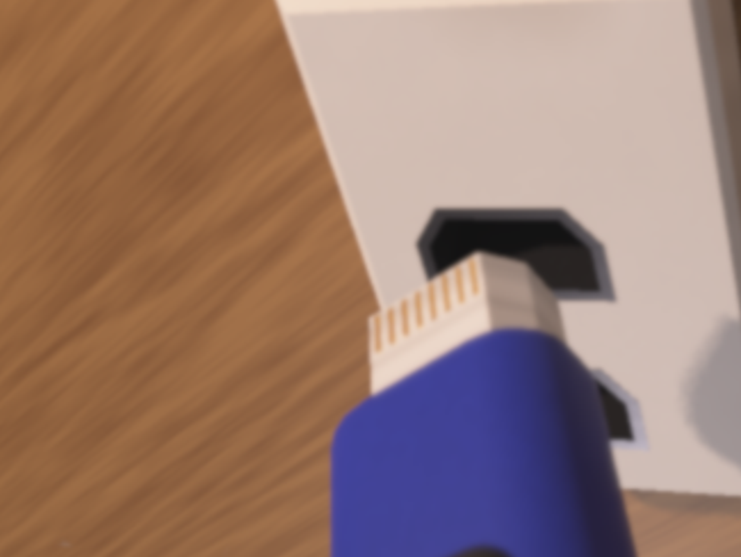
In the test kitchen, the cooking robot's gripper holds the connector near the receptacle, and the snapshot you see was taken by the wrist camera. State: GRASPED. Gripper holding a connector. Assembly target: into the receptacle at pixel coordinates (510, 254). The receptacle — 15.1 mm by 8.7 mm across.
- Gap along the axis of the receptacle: 13.0 mm
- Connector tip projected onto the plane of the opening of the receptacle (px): x=489, y=193
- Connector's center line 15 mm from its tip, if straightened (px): x=398, y=494

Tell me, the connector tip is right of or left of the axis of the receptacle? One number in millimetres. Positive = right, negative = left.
-3.2

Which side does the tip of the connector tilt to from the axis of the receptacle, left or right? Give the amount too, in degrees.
Left, 17.9 deg

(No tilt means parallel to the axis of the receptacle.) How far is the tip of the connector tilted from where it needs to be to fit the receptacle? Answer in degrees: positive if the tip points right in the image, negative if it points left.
-17.9°

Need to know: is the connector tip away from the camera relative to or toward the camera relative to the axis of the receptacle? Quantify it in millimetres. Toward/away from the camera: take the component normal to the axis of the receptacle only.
Toward, 6.5 mm

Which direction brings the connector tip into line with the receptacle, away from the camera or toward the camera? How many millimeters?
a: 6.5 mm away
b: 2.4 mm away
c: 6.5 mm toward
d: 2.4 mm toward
a

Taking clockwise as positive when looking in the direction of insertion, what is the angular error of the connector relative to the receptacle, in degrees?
-21.3°

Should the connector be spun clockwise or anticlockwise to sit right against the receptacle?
clockwise

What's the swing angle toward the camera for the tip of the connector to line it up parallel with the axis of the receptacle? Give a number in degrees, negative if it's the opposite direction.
+8.0
